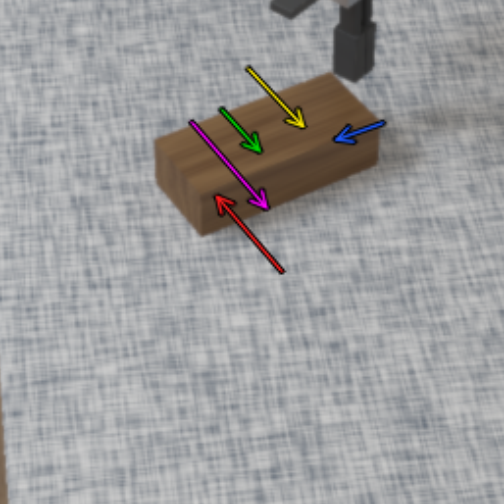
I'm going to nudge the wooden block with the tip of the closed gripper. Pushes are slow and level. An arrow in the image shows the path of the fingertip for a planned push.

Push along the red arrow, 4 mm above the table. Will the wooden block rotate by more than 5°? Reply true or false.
true
